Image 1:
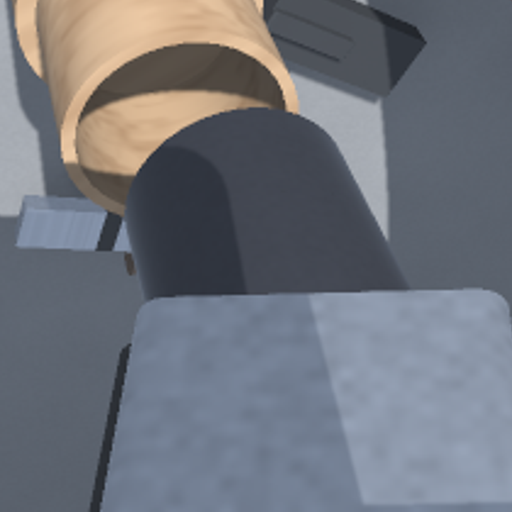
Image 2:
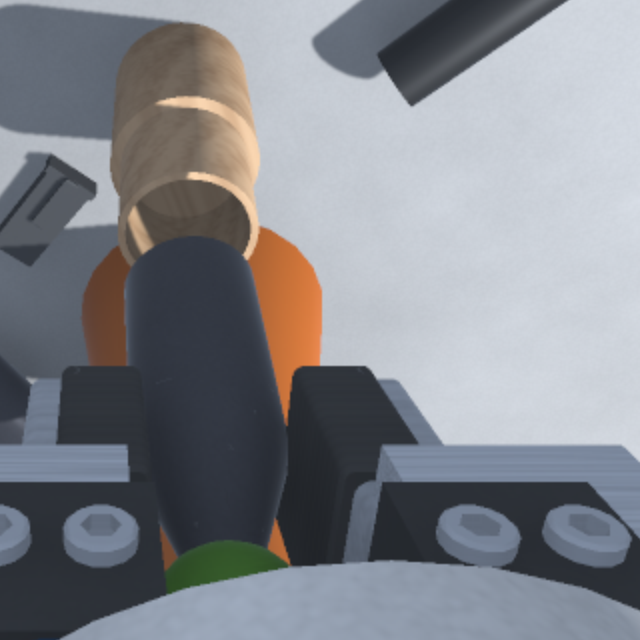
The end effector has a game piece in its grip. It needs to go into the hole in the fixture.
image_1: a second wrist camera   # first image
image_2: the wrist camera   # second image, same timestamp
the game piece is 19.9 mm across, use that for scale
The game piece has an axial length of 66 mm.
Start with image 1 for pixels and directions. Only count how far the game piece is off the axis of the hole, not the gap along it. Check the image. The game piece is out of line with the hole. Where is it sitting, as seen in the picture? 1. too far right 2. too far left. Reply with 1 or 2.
1
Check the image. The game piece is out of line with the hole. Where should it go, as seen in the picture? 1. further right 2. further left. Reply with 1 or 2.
2
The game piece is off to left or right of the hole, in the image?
Right
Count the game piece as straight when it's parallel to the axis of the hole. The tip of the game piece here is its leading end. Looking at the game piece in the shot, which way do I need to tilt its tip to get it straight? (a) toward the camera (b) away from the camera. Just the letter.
a
